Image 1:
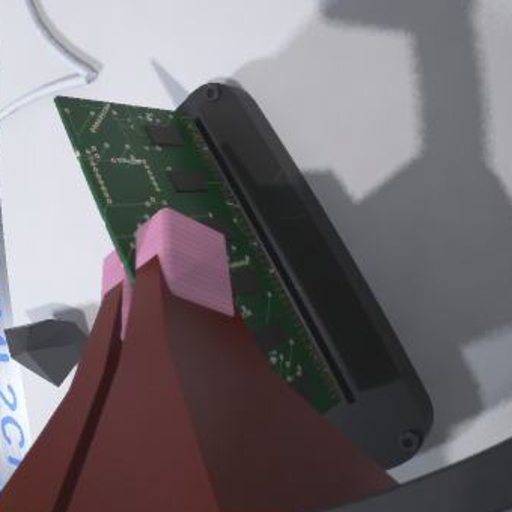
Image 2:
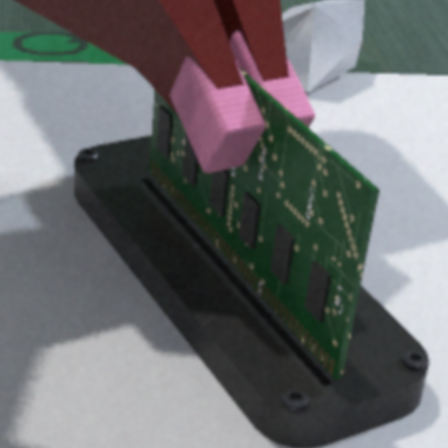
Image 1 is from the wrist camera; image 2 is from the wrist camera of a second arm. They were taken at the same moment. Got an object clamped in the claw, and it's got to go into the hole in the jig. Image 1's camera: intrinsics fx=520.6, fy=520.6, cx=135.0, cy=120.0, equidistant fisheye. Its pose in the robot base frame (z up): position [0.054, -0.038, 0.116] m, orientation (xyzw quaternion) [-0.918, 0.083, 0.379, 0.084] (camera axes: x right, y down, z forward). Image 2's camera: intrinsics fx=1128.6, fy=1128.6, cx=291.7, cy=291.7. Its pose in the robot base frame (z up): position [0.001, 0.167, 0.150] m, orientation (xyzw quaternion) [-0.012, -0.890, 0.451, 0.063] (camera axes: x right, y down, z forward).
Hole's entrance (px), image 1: (271, 252)
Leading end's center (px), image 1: (259, 247)
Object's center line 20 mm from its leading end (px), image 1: (210, 257)
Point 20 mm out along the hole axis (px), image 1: (227, 262)
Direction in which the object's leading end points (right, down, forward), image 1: [0.73, 0.08, 0.68]
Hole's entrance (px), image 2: (225, 270)
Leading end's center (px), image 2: (234, 263)
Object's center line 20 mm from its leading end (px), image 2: (243, 188)
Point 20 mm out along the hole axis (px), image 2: (231, 196)
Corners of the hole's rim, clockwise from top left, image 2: (142, 182), (150, 180), (329, 379), (319, 382)
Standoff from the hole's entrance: 3.1 mm
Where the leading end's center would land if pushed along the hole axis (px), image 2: (233, 274)
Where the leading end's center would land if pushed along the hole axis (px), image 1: (265, 246)
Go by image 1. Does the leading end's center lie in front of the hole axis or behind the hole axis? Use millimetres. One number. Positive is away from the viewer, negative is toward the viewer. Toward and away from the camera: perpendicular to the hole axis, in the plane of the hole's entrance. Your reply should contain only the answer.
1.6
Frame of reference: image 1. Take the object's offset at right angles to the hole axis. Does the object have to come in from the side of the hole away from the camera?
Yes
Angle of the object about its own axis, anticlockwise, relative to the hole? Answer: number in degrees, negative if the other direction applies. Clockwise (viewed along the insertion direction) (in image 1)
0
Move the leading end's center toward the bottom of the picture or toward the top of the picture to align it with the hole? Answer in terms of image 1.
Down
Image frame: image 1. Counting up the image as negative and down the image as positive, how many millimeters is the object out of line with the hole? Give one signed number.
-1.8 mm
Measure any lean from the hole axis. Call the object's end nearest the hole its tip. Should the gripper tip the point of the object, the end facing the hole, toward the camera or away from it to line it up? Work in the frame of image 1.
Away from it
